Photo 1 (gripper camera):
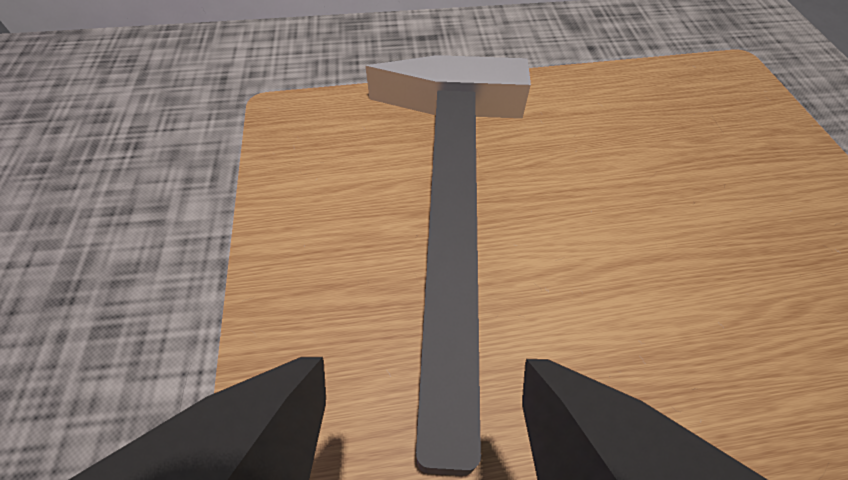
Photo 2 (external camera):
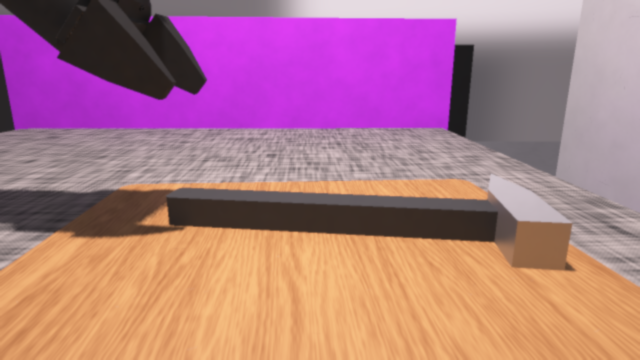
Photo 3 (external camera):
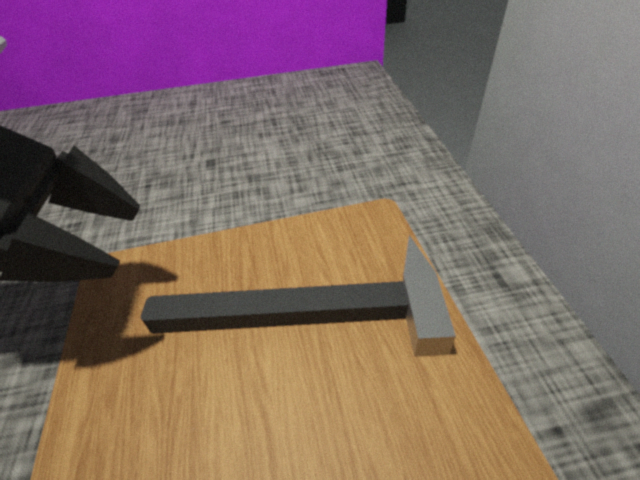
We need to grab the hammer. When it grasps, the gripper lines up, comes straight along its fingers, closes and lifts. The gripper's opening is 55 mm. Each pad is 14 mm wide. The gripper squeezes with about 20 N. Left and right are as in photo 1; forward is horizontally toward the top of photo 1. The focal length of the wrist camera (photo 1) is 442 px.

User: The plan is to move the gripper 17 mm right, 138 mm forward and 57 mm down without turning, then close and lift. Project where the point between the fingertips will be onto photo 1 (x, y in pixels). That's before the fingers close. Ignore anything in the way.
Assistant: (453, 160)

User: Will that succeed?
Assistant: No.

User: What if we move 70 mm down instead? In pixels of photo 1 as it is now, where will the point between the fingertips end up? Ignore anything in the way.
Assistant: (423, 429)

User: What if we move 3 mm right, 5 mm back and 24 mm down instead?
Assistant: (434, 418)

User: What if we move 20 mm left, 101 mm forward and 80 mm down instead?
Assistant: (388, 237)
